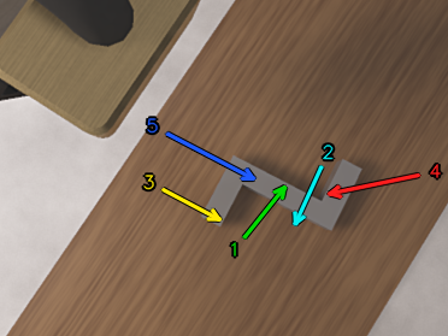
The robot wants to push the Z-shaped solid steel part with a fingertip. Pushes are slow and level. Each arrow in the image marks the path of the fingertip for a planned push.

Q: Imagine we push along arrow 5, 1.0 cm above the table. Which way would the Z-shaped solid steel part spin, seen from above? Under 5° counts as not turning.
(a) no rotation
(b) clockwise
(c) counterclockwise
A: a

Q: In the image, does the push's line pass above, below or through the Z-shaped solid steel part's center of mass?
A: Through it

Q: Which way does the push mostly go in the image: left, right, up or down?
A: right
